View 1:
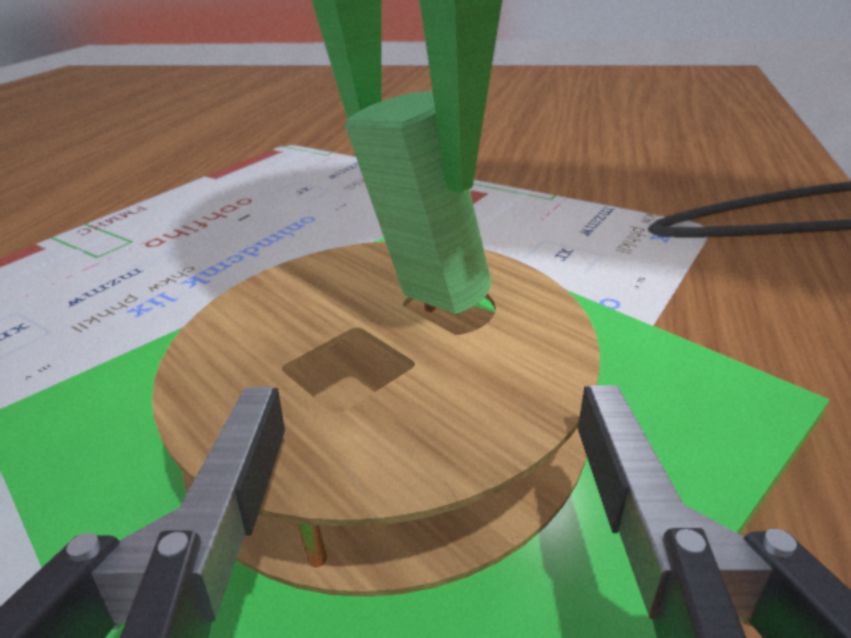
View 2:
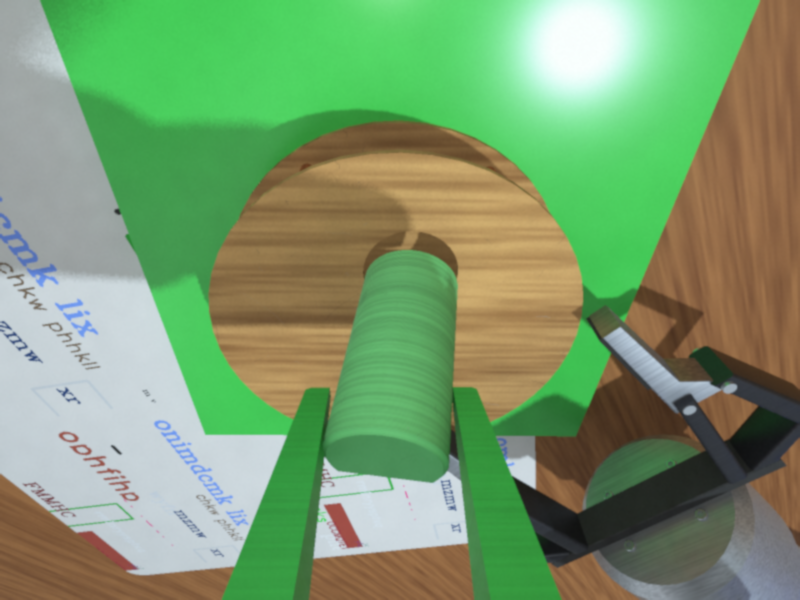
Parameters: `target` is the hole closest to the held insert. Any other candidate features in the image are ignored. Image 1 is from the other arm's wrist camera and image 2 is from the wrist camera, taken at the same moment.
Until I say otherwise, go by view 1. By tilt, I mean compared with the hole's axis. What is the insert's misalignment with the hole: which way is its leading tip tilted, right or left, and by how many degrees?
Right, 12 degrees
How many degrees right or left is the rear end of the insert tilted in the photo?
12° left.
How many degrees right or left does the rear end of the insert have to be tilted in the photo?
12° right.
